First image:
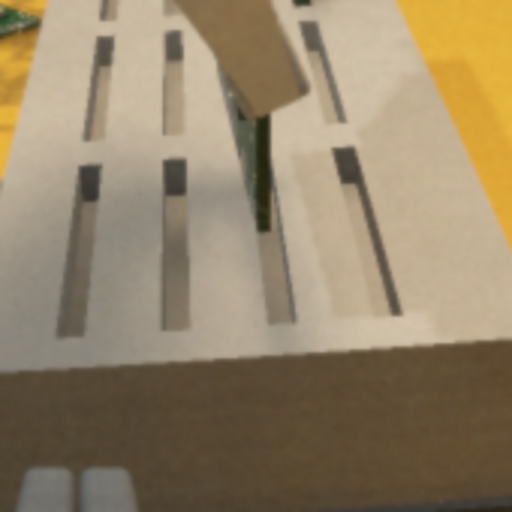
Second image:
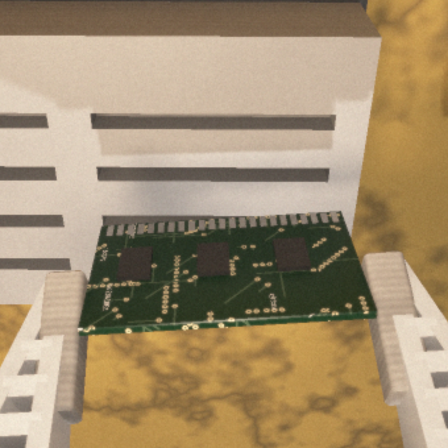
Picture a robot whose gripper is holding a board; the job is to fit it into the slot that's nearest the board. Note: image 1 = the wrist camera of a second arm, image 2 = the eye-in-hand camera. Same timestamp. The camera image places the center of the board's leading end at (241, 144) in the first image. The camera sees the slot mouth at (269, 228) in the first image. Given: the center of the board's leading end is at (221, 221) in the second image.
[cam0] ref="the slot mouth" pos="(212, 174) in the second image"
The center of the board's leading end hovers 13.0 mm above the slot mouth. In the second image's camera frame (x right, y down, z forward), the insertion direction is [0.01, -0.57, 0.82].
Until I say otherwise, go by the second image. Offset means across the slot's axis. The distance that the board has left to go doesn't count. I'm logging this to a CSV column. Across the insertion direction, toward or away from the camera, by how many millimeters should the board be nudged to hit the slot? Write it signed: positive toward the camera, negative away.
3.1
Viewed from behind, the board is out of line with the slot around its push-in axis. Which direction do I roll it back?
Clockwise
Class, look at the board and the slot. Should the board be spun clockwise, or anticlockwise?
clockwise
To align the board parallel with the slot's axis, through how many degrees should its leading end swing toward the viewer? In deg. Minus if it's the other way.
2
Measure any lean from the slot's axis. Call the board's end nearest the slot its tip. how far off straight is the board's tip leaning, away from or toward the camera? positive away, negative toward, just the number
+2°
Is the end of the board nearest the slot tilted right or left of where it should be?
left
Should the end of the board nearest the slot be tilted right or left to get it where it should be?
right
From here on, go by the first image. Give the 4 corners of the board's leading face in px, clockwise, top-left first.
(217, 74), (228, 74), (270, 231), (256, 232)
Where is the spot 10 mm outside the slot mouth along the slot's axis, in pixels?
(265, 158)
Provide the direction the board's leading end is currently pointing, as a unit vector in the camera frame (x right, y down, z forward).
[0.07, 0.87, 0.49]
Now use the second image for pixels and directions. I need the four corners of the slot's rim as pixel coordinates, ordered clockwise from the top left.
(96, 166), (329, 168), (328, 182), (97, 180)
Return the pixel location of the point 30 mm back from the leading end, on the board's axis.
(227, 322)
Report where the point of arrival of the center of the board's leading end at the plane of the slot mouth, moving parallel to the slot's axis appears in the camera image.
(221, 186)
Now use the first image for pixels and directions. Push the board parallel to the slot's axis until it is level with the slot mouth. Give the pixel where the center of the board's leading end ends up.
(246, 235)
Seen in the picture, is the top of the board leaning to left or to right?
right
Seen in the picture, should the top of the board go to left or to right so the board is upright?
left
